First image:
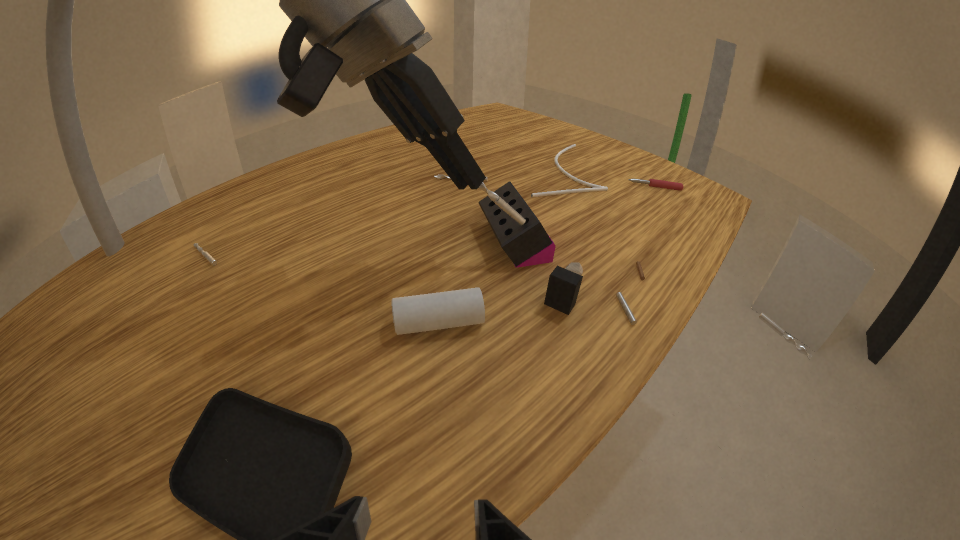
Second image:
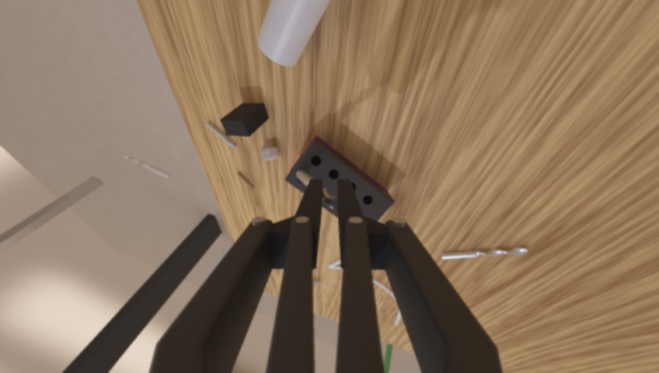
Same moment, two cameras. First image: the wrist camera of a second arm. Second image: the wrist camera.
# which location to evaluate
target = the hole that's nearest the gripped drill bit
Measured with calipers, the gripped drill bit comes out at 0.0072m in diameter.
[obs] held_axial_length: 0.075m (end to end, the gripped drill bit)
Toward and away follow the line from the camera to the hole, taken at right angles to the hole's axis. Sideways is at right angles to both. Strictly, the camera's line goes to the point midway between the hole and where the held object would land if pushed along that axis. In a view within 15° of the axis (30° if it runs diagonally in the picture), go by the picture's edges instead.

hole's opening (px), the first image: (524, 221)
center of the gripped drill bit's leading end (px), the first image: (523, 222)
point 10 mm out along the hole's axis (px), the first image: (520, 213)
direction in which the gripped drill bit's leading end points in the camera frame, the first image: [0.74, 0.57, 0.36]
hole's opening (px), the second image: (302, 178)
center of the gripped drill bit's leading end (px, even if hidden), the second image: (300, 174)
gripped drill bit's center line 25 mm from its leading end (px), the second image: (309, 181)
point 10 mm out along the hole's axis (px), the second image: (301, 181)
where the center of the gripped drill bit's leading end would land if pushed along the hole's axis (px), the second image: (300, 173)
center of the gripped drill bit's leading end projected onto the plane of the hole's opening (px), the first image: (524, 224)

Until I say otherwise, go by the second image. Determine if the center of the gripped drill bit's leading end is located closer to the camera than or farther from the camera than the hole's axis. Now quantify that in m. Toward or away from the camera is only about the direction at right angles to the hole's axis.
0.003 m closer

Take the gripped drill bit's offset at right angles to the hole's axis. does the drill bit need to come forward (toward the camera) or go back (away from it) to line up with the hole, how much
back, 3 mm

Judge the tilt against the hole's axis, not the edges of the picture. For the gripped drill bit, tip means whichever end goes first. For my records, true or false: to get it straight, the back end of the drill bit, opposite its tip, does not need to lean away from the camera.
False

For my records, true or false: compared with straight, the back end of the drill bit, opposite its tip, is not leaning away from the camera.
True

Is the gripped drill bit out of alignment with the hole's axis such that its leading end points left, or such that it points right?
left

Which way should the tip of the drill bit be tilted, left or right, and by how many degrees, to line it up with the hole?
Right, 19 degrees

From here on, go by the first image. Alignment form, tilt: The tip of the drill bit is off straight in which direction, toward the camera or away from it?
The tip is off straight by 17° toward the camera.

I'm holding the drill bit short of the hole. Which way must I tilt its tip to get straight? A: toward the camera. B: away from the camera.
B
